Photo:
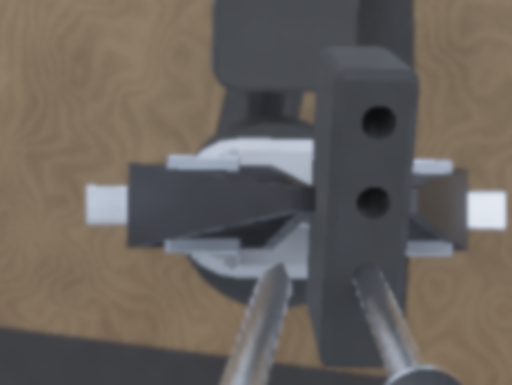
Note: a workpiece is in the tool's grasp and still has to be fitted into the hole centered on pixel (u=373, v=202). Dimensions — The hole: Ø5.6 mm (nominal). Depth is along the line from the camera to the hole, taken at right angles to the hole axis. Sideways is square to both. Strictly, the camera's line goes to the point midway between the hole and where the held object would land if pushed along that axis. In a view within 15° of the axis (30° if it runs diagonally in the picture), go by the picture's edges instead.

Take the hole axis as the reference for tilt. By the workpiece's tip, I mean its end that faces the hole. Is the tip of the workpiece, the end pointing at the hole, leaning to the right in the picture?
Yes

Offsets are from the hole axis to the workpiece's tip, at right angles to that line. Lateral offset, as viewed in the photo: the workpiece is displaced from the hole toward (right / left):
Left

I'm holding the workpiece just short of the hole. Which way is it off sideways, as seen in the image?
Left.

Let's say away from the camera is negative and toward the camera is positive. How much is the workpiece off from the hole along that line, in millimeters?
-2.1 mm

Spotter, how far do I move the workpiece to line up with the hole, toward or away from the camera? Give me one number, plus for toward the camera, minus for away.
+2.1 mm
